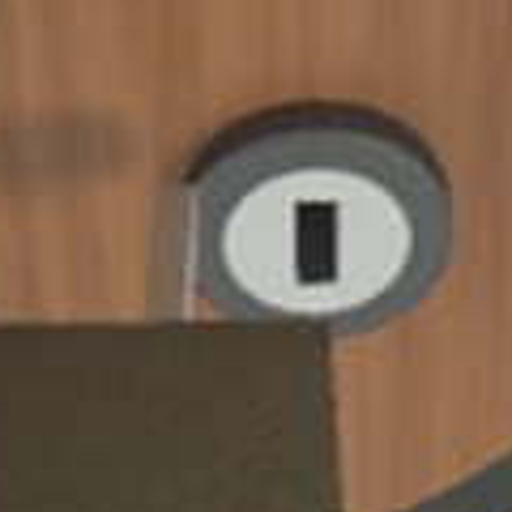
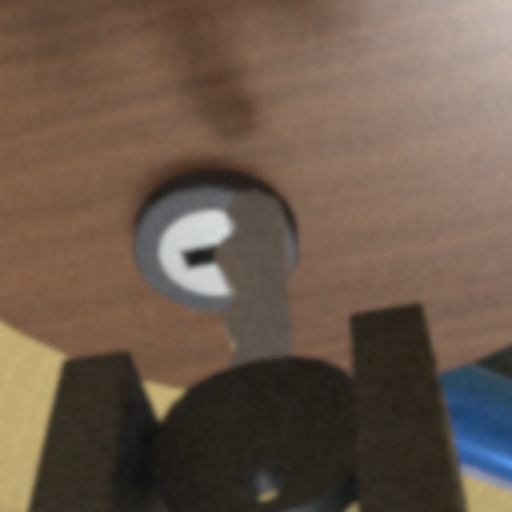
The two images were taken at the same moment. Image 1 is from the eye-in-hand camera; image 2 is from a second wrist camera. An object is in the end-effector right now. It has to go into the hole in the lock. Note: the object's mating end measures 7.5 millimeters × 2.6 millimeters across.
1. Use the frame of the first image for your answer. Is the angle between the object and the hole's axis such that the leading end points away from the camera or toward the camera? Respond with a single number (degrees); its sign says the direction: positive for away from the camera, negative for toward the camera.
4
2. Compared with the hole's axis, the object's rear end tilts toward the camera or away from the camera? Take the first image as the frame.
toward
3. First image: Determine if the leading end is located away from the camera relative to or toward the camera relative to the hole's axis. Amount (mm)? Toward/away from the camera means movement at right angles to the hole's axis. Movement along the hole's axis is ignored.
toward, 7.0 mm
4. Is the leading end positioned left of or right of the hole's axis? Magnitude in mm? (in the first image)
left, 9.8 mm
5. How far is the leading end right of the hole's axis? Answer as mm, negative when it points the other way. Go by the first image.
-9.8
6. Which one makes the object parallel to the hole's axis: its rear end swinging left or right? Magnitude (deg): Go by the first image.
right, 2°
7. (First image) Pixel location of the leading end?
(177, 205)
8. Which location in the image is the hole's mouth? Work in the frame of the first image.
(316, 243)
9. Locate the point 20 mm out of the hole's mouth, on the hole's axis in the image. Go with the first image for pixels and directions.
(328, 437)
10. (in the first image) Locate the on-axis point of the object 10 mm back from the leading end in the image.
(170, 291)
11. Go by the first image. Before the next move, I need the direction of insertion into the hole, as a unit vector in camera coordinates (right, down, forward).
[-0.01, -0.59, 0.81]
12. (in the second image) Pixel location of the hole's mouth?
(215, 253)
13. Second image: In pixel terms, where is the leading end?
(248, 201)
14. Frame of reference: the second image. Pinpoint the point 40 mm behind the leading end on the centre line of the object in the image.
(264, 454)
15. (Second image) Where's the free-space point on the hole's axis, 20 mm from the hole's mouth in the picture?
(207, 372)
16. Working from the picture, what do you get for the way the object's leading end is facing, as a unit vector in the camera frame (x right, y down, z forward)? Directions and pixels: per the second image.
[-0.07, -0.54, 0.84]
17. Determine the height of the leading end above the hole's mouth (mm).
3.8 mm
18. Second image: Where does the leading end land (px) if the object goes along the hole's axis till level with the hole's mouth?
(248, 181)
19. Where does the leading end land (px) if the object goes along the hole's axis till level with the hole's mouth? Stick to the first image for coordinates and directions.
(178, 171)
